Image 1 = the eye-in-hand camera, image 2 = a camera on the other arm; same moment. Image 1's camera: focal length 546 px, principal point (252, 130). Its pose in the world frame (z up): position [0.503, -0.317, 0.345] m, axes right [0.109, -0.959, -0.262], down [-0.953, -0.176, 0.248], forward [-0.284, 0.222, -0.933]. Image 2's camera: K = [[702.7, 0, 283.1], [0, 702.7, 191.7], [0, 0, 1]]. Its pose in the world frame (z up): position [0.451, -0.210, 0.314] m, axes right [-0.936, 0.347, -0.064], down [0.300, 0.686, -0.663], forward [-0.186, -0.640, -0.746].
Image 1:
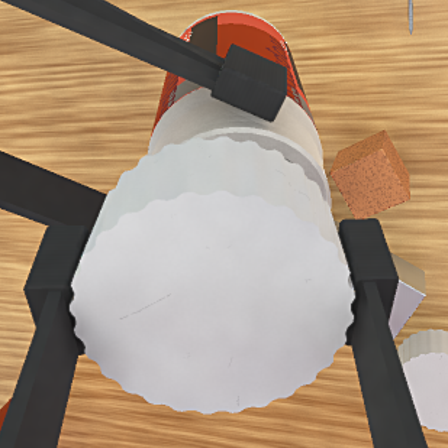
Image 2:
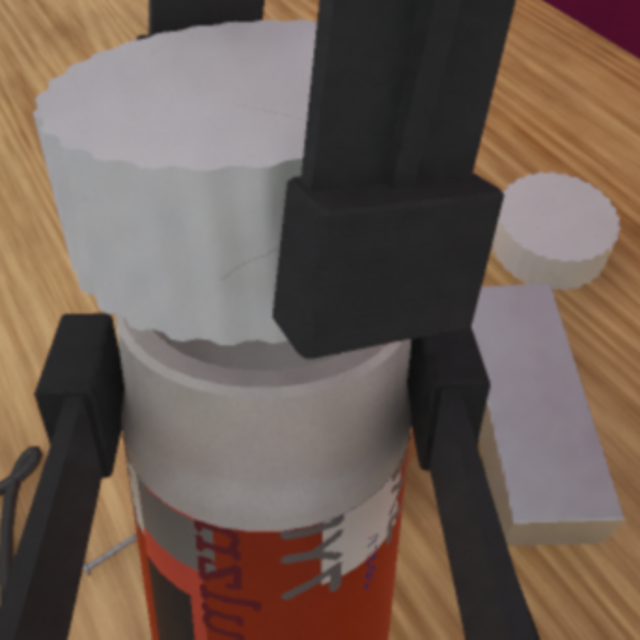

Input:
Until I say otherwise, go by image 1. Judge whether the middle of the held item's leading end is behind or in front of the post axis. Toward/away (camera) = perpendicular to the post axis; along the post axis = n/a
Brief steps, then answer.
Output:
Image 1: leading end at (216, 243), post at (237, 212)
Image 2: leading end at (257, 221), post at (265, 289)
Let g be the gap along the axis, d the offset away from image 1's camera, and s the offset to the right in image 1
s ≈ -5.7 mm
In image 1 it looks 7.6 mm out along the axis: 0.59 g + 0.81 d + 0.02 s = 7.6
In image 2 it looks -1.1 mm across the axis (right is positive): 0.92 d - 0.38 s = -1.1
Solving: g = 17.9 mm, d = -3.6 mm
=> in front
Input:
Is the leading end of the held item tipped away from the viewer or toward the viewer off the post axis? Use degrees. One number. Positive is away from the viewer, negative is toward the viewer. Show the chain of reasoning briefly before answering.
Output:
If it were straight, the held item would be seen about 39° from end-on
It's seen about 35° from end-on
Its tail end leans 39 - 35 = 4° toward the viewer, so its leading end points away from the viewer
=> 4
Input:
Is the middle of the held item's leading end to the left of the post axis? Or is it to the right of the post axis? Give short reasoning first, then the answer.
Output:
Leading end at (216, 243), post at (237, 212)
Gap along the axis ≈ 18.0 mm
Pushed straight on, it lands at (217, 202)
Its miss has a component of 20.0 px to the left
Scale that way ≈ 3.5 px/mm
Offset = 20.0 / 3.5 = 5.7 mm
=> left
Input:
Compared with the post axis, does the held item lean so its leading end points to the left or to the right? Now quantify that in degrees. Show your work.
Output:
Leading end at (216, 243)
20 mm back along its center line: (214, 297)
If it were straight, that would be at (216, 301)
The difference has a component of 1.4 px to the left
At about 4.52 px/mm, that's 1.4 / 4.52 = 0.3 mm
Its tail end leans asin(0.3 / 20) = 1° that way, so its leading end points to the right
=> right, 1 deg
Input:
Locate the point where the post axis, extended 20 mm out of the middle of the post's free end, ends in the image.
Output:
(239, 259)
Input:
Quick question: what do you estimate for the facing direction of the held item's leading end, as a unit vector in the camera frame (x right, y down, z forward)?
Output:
[-0.03, -0.40, 0.92]
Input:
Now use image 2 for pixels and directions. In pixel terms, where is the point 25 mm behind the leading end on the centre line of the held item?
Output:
(244, 78)
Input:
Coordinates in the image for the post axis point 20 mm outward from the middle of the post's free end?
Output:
(263, 193)
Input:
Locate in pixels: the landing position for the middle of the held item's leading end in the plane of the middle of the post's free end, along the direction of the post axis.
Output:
(259, 310)
